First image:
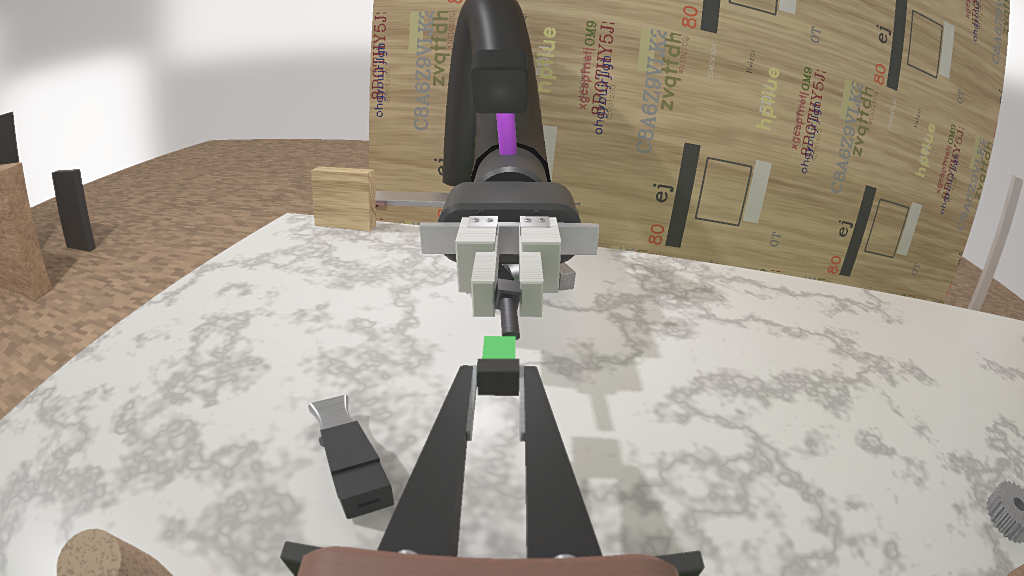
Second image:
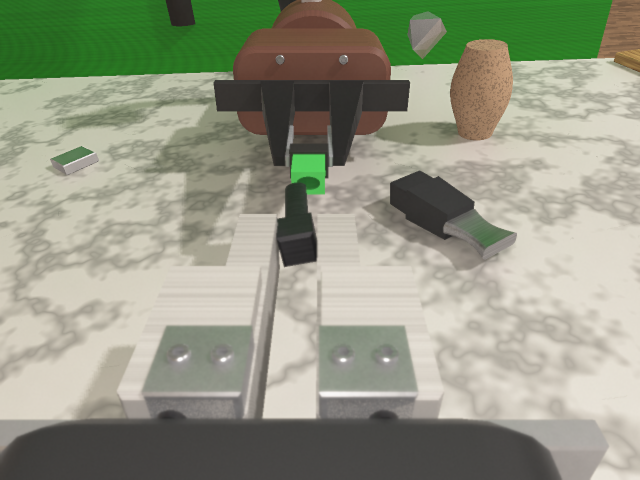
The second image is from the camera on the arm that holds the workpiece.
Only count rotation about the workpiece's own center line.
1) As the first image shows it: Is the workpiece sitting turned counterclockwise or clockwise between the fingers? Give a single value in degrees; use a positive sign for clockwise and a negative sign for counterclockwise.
9.9
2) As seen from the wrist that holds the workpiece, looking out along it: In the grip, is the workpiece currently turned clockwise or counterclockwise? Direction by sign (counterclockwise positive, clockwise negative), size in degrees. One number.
9.9
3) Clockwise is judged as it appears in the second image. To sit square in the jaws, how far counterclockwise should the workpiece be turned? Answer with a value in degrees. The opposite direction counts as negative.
-9.9
